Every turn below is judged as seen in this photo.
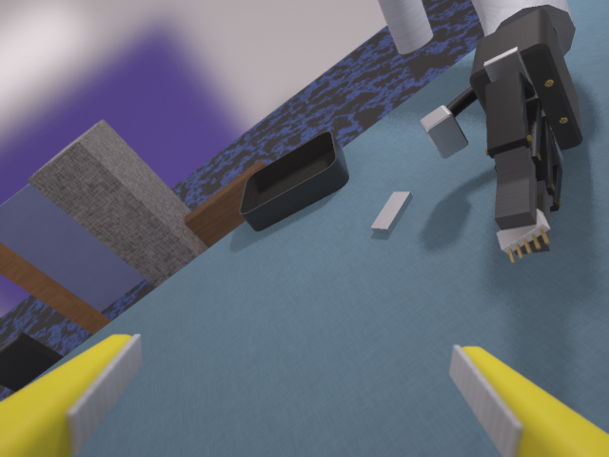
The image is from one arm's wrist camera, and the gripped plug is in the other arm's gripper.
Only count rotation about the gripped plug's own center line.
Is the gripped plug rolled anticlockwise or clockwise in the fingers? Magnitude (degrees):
Anticlockwise, 20°
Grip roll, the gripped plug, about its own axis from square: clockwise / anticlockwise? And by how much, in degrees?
Anticlockwise, 20°
